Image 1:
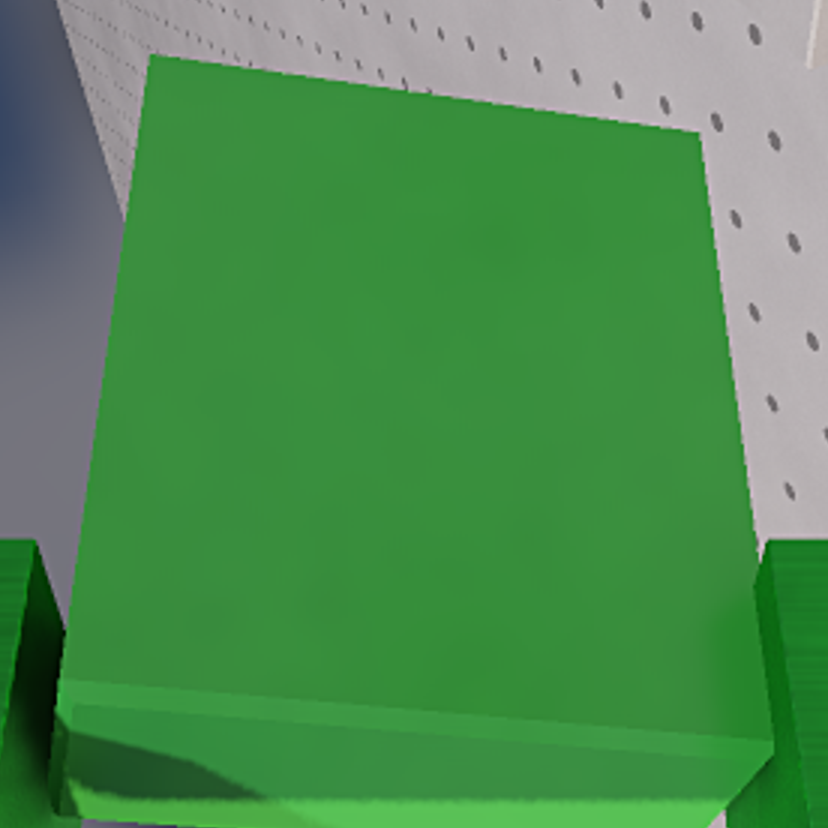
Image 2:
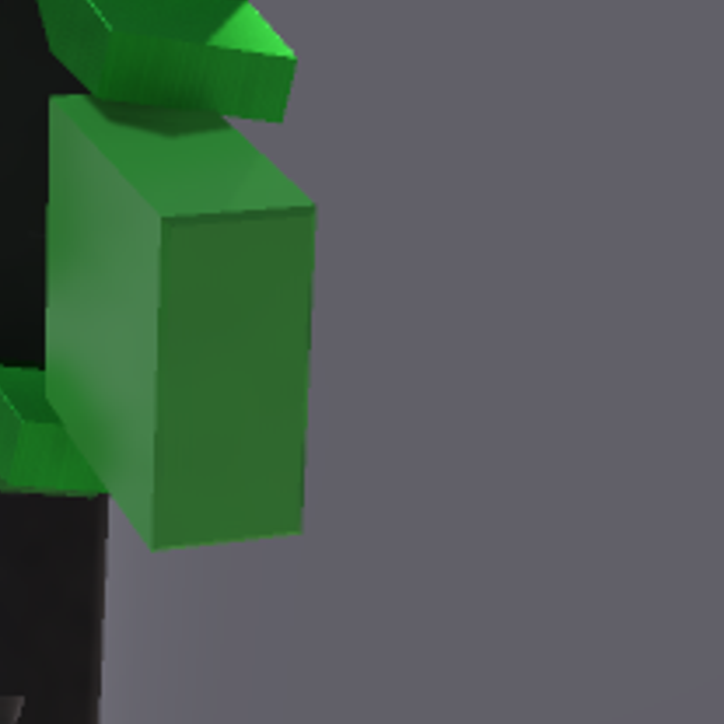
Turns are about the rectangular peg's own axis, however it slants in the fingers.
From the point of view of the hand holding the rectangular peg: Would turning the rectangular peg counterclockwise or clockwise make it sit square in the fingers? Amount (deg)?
Counterclockwise, 12°
